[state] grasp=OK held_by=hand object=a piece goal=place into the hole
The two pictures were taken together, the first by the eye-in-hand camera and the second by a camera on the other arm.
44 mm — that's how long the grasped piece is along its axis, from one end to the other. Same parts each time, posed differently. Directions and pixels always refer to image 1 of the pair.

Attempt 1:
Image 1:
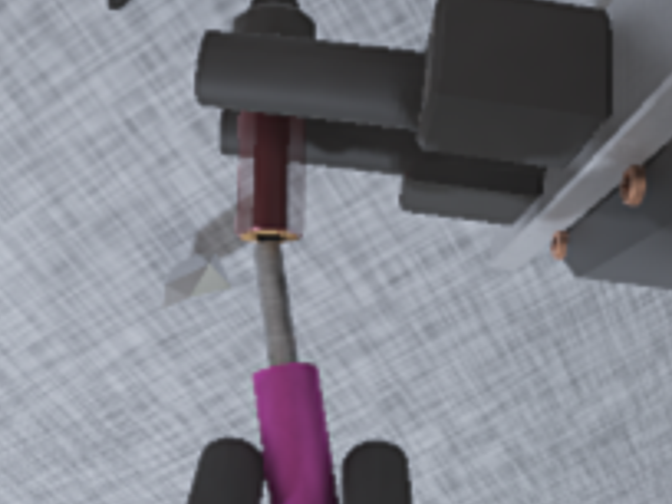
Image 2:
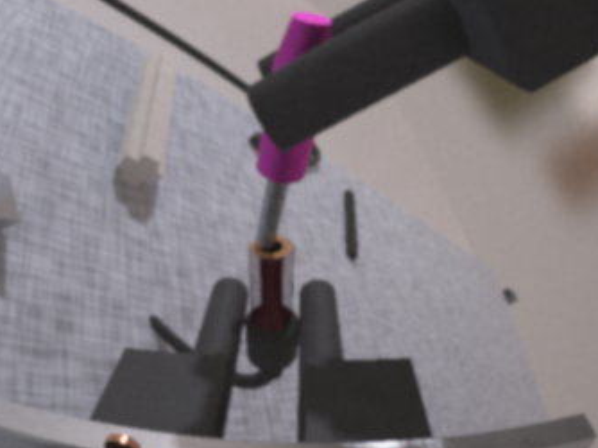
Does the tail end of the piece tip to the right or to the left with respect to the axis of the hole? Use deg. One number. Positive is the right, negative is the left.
9
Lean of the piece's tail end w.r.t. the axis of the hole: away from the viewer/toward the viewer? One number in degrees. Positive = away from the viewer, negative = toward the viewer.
-11
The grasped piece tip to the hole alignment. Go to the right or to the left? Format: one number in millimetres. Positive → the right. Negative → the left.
0.5
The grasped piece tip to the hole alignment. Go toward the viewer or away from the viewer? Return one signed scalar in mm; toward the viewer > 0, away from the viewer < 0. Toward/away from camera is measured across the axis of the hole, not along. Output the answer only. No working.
1.3
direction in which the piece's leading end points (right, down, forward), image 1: [-0.13, -0.92, 0.37]

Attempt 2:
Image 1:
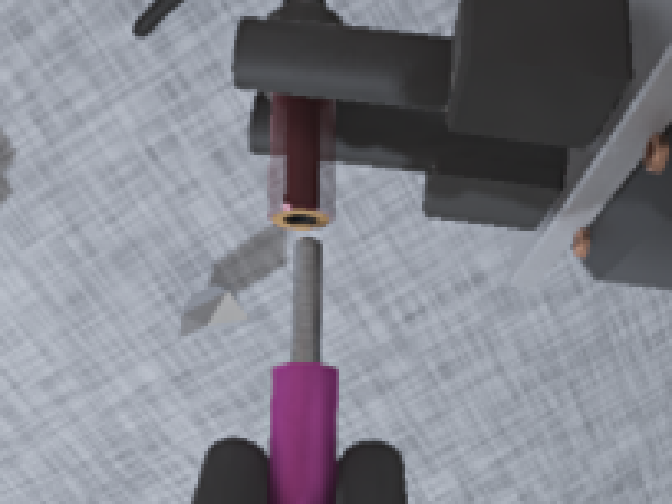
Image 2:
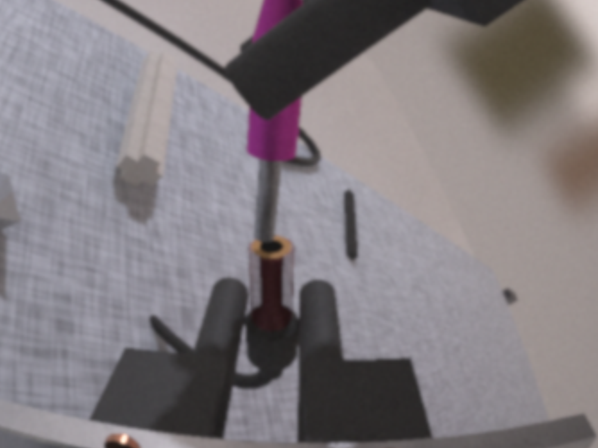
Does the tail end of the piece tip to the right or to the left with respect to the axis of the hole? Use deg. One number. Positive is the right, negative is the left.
0
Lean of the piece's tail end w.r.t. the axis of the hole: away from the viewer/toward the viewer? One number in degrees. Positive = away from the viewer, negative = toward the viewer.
-5
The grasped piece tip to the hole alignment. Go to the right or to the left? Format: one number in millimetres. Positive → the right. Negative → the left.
-1.1
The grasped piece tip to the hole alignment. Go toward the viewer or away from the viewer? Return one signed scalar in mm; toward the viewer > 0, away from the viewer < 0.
1.3
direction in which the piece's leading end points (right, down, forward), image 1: [0.04, -0.92, 0.38]
